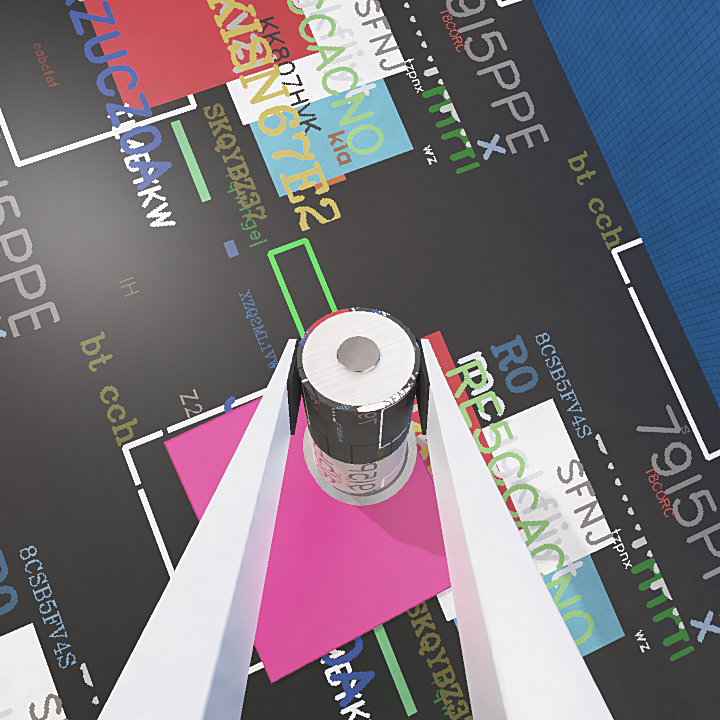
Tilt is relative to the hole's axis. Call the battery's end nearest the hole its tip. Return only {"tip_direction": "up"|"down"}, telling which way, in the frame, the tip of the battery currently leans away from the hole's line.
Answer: {"tip_direction": "down"}
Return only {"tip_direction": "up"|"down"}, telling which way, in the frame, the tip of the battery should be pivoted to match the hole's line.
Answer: {"tip_direction": "up"}
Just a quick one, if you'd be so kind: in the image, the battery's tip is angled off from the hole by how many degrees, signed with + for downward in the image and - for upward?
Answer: +26.1°
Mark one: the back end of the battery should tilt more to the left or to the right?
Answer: right
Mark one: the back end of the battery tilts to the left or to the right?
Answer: left
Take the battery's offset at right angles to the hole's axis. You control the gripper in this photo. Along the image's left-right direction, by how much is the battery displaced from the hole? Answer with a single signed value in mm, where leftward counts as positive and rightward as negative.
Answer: +2.2 mm
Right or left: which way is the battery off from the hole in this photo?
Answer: It's off to the left.
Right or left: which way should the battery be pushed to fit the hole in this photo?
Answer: It should be pushed to the right.
